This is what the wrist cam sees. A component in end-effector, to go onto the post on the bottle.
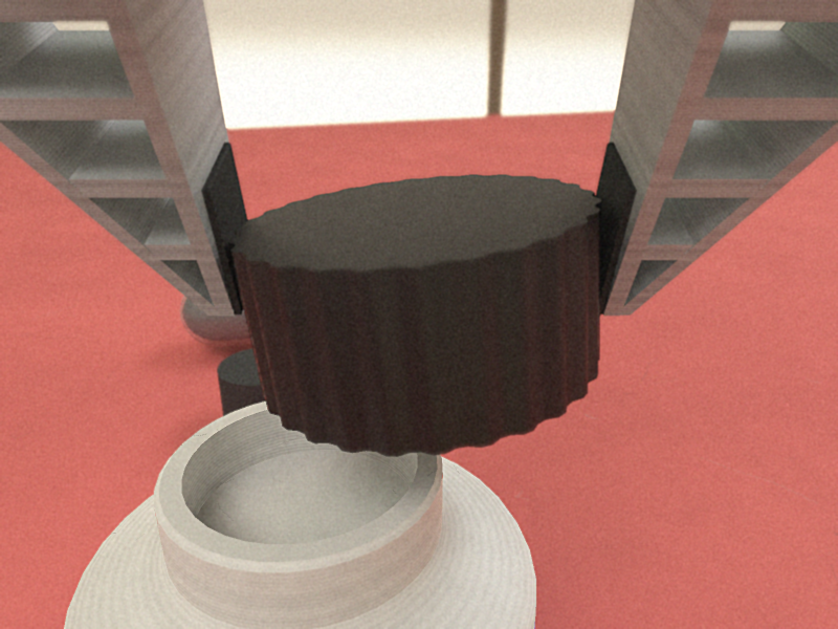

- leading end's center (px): (429, 358)
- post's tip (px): (302, 461)
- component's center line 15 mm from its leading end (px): (417, 251)
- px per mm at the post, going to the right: 7.5
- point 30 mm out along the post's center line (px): (284, 247)
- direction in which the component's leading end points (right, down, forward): [0.10, 0.92, 0.38]
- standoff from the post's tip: 0.013 m
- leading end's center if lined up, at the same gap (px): (295, 375)
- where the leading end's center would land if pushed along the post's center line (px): (428, 441)
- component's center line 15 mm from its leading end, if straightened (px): (429, 250)

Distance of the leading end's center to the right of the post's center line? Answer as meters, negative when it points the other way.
0.017

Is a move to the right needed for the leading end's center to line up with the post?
no

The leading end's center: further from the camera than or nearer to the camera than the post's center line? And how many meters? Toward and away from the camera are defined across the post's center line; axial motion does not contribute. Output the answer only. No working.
0.003 m further

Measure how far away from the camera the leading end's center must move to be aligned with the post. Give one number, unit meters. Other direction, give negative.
-0.003

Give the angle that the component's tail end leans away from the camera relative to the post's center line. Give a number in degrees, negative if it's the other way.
1

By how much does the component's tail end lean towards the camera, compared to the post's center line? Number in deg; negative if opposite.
-1
